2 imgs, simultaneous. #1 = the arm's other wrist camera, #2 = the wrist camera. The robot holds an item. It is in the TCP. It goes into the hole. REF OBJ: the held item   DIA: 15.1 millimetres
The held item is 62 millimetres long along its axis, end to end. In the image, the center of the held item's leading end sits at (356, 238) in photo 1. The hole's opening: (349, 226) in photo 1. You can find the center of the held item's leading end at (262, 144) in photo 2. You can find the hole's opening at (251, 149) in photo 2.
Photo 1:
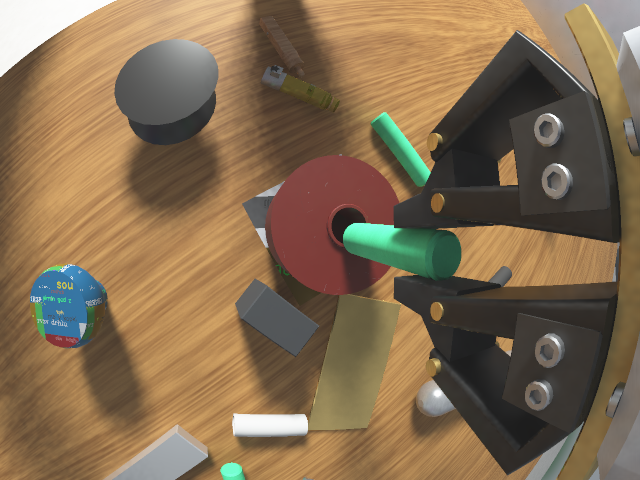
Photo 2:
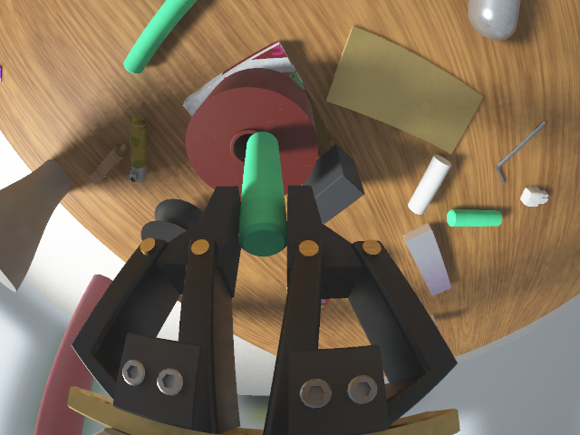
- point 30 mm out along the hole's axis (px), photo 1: (378, 222)
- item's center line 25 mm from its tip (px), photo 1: (383, 243)
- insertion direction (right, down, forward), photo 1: [-0.26, 0.00, 0.96]
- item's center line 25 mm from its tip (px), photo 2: (262, 173)
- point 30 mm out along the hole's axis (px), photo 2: (242, 188)
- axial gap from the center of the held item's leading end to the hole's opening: 0.7 mm
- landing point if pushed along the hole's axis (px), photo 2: (262, 143)
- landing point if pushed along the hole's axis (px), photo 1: (355, 238)
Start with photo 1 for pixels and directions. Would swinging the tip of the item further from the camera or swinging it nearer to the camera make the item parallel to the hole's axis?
further
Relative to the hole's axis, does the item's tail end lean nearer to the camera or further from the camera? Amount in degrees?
2.4° further
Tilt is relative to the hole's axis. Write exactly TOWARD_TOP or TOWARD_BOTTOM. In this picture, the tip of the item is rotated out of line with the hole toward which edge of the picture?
TOWARD_TOP
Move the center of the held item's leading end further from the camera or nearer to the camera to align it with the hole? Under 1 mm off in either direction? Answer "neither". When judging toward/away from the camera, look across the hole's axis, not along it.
nearer
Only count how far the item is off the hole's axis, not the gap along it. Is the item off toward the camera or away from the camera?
away from the camera
